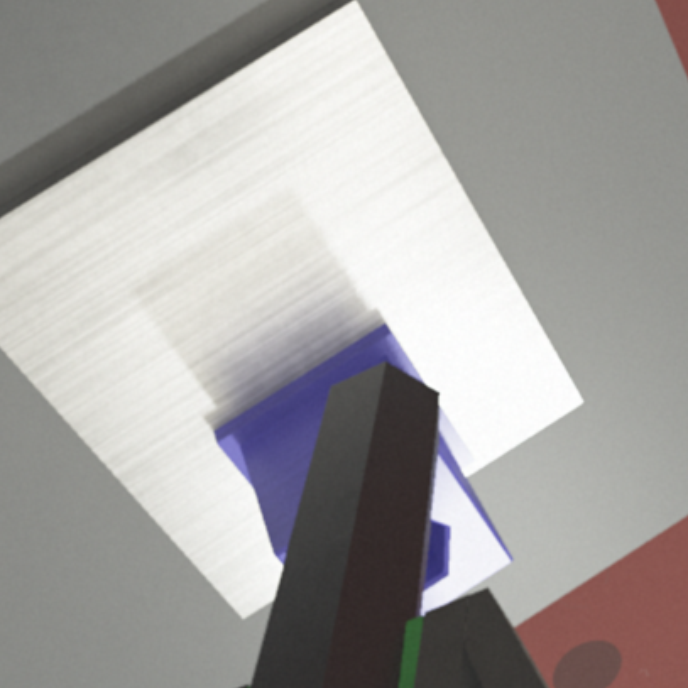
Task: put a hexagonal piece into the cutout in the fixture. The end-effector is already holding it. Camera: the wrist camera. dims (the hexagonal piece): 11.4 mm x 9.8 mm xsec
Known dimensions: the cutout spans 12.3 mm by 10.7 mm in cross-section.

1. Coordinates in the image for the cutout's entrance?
[399, 559]

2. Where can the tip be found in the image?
[385, 414]

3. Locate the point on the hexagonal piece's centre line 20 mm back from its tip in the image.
[362, 544]

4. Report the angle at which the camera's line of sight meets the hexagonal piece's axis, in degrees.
30

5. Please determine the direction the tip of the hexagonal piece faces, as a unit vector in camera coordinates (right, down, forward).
[0.01, -0.46, 0.89]

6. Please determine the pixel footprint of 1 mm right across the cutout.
9.3

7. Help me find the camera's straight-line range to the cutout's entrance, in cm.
14.3 cm

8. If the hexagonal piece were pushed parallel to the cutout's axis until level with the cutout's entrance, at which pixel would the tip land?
[354, 353]

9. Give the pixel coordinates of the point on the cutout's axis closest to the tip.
[430, 629]

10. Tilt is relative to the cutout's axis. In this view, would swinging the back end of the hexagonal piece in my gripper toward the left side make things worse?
Yes

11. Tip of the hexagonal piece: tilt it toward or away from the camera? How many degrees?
Toward, 7°

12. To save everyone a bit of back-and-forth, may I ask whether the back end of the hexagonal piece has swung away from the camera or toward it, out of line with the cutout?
Toward

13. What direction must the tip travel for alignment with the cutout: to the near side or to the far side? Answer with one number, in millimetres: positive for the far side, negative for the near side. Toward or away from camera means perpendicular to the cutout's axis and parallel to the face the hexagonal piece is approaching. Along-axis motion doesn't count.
+25.7
